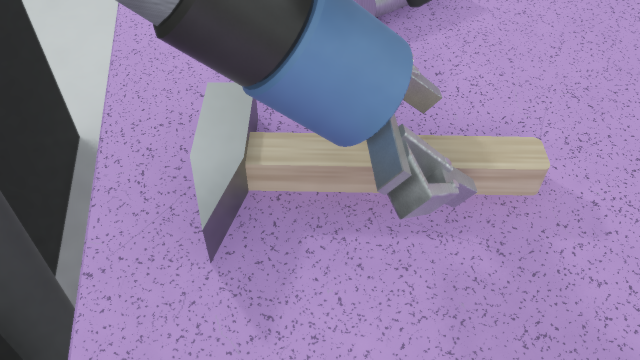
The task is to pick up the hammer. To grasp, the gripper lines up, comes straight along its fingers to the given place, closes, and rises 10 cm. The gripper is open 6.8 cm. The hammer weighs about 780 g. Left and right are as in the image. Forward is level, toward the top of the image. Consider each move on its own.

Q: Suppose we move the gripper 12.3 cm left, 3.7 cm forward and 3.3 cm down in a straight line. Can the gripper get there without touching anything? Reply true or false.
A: false

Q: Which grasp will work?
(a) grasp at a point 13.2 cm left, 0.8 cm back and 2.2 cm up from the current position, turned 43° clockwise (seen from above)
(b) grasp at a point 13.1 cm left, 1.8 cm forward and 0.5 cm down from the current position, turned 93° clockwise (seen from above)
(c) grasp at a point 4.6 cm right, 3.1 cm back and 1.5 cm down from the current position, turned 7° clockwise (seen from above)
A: (b)

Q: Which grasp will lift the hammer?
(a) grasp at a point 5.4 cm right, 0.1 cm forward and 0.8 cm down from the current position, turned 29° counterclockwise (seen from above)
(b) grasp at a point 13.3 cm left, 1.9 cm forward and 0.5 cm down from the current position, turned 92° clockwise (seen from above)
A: (b)
